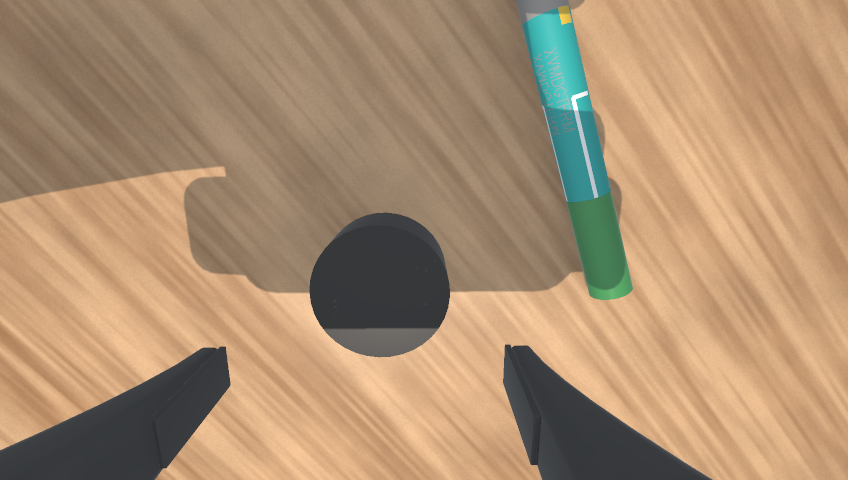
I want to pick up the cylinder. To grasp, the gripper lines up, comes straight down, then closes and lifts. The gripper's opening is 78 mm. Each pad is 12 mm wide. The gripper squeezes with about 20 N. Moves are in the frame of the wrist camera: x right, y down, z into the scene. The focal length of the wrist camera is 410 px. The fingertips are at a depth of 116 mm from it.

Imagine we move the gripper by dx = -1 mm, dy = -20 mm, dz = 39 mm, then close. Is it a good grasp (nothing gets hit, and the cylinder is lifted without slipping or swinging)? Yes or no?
Yes

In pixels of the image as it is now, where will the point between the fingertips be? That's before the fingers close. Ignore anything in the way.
(379, 281)

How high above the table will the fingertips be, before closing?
13 mm
